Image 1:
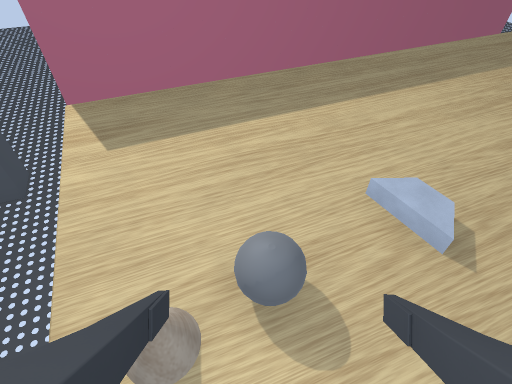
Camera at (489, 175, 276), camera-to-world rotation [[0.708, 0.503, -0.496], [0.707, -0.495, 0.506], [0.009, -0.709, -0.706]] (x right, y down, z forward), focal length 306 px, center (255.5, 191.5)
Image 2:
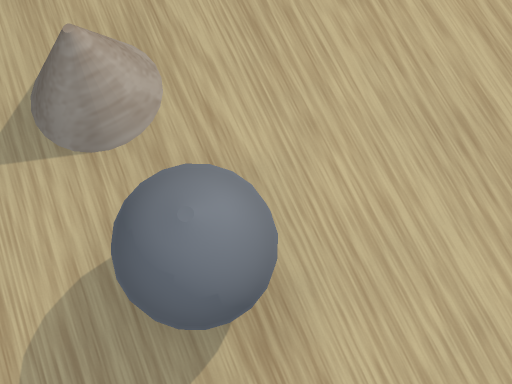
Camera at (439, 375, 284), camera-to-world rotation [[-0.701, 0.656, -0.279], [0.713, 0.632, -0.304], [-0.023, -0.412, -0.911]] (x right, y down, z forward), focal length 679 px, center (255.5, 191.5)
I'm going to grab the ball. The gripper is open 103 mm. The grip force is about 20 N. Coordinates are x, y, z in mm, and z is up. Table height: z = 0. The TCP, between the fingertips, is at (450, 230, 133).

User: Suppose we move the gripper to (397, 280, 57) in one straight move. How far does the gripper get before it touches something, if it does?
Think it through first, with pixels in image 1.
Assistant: Path of the gripper's tip: (276, 305) to (264, 261)
Height above the table: 133 mm to 57 mm
Nothing is in the way.
Answer: All the way
